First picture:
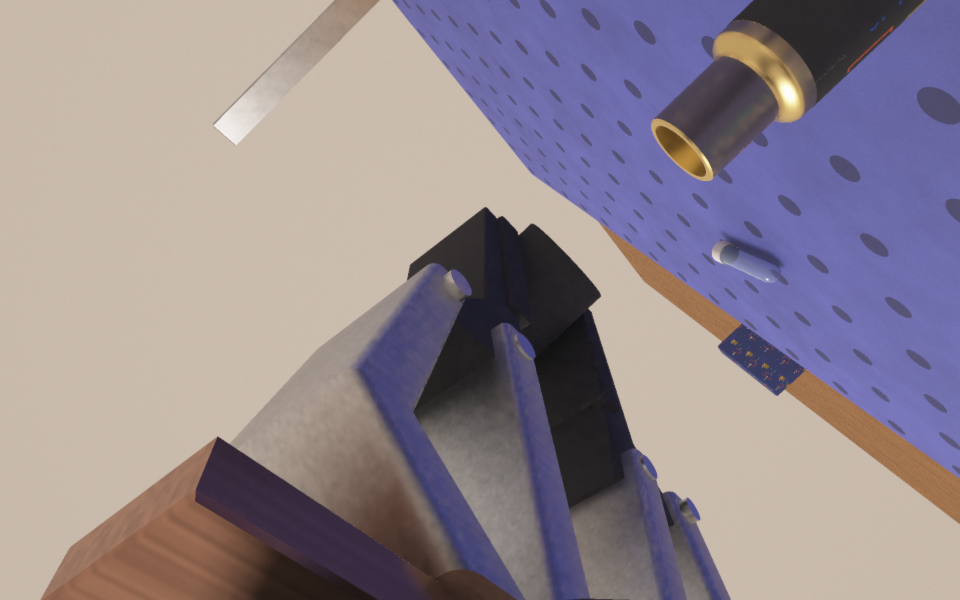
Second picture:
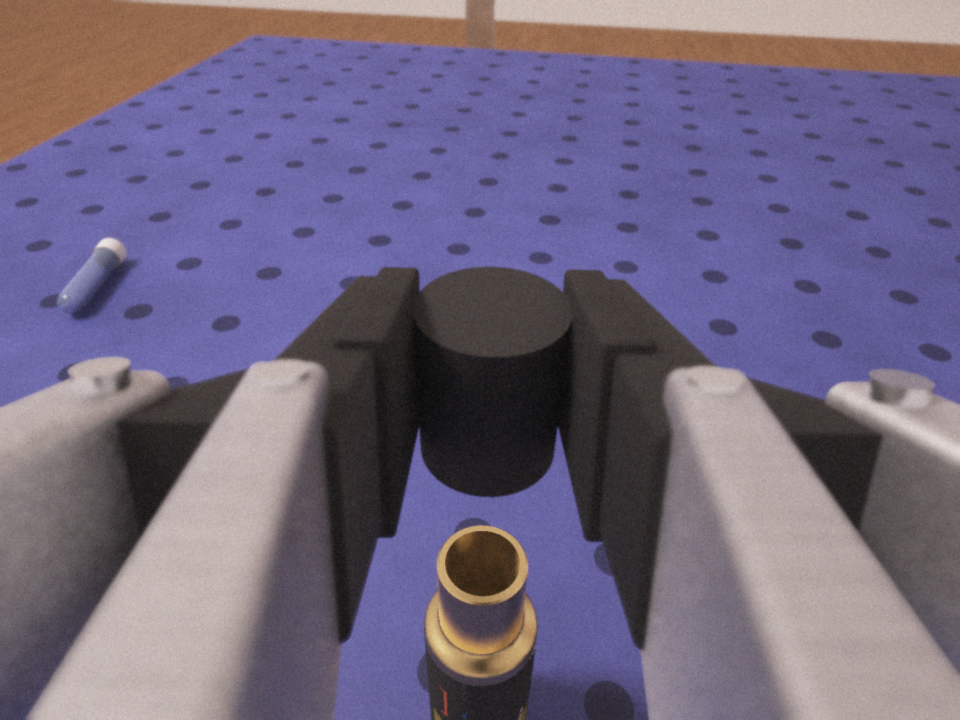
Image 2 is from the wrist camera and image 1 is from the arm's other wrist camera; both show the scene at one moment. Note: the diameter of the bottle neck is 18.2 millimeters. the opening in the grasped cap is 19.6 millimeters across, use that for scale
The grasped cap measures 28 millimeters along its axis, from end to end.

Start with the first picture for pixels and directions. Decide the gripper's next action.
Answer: It's lined up and straight, so push it straight on.
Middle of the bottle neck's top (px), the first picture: (680, 151)
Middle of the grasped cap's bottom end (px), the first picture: (566, 259)
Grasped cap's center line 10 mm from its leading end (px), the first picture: (533, 290)
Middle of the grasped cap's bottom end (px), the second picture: (487, 445)
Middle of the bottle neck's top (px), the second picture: (482, 562)
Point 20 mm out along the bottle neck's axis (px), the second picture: (484, 497)
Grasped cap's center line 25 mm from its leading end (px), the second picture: (491, 322)
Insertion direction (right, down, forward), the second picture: [-0.01, 0.78, 0.63]
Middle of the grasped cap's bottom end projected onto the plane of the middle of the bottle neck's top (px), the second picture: (483, 563)
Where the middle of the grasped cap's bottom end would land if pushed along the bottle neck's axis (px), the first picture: (680, 150)
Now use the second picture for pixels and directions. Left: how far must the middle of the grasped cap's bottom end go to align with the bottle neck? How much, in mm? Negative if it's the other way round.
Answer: 0.3
